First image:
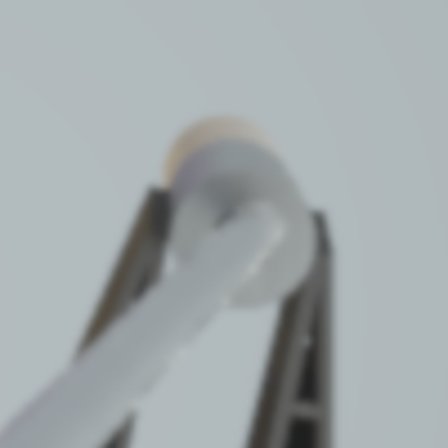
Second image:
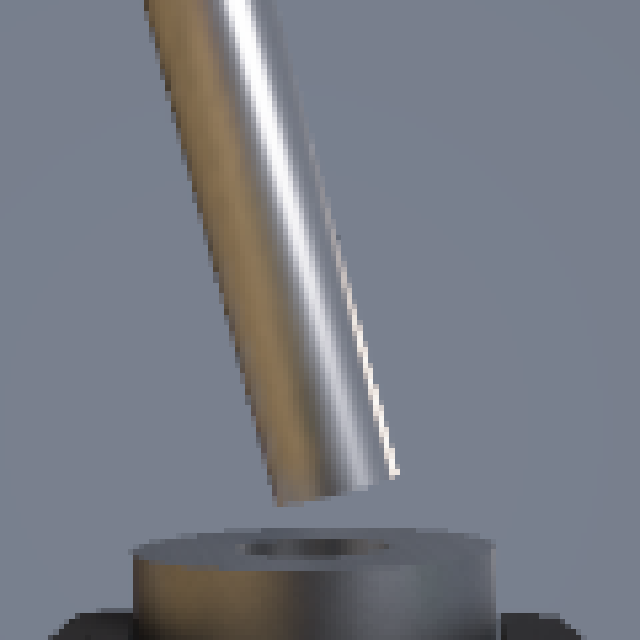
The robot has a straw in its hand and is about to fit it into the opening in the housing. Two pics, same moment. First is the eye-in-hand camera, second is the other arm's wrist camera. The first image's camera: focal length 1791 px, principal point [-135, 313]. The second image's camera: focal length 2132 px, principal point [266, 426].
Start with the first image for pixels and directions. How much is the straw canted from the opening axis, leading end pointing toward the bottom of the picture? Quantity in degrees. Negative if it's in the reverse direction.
1
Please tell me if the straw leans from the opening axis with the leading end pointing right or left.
right
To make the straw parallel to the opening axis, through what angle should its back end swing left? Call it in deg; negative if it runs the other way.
-13
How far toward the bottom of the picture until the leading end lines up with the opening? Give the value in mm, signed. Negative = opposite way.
3
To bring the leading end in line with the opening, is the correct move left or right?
left
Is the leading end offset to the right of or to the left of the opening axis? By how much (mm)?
2 mm right
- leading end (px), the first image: [257, 226]
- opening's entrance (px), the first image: [242, 240]
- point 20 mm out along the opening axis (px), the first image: [251, 269]
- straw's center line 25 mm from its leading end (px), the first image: [227, 257]
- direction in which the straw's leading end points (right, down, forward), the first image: [0.37, -0.22, 0.90]
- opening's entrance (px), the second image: [313, 547]
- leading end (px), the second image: [336, 488]
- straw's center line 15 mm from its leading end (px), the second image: [275, 254]
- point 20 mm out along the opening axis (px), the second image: [306, 217]
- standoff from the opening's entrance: 3 mm
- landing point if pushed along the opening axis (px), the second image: [337, 540]
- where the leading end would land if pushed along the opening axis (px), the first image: [256, 221]
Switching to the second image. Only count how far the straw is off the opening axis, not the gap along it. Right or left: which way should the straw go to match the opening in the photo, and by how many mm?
Left, 2 mm
